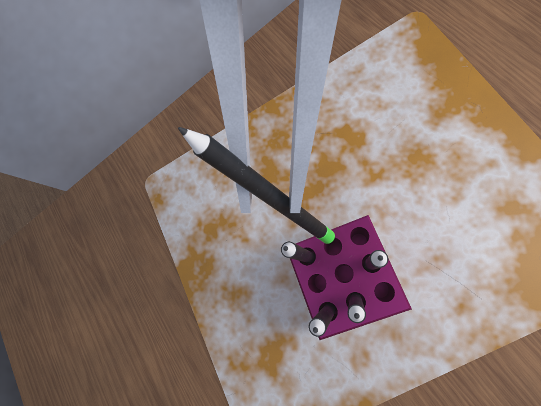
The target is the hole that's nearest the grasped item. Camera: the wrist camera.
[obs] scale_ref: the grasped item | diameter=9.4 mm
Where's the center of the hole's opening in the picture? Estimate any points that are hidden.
(332, 246)
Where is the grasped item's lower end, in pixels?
(328, 237)
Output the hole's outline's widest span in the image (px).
19 px
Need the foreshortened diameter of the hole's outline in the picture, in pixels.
18 px
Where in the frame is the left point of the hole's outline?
(323, 246)
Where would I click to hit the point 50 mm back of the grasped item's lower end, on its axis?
(289, 208)
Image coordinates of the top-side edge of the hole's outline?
(332, 237)
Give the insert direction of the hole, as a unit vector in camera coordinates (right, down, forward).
[0.25, 0.22, 0.94]
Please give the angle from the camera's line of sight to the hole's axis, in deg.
6°
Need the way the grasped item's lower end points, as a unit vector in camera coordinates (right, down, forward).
[0.56, 0.39, 0.74]
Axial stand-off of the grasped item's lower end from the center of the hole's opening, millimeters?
Can't tell exactly when looking along the axis: probably 23 to 49 mm. A look from the side would help.
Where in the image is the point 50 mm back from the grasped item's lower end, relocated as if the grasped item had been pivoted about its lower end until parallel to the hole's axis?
(321, 226)
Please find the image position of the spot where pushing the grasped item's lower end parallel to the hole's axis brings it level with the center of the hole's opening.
(332, 243)
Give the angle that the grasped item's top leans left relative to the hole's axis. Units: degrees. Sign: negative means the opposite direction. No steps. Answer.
20
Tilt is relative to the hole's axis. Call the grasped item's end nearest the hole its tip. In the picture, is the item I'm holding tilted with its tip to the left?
No
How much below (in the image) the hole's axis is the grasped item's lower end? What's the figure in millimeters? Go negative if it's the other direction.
-2.5
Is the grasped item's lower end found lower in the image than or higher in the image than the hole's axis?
Higher
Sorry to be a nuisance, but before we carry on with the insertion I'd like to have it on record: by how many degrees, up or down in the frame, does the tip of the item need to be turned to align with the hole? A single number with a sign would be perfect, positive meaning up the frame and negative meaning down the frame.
+12°
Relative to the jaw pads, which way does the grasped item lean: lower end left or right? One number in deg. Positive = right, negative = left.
34
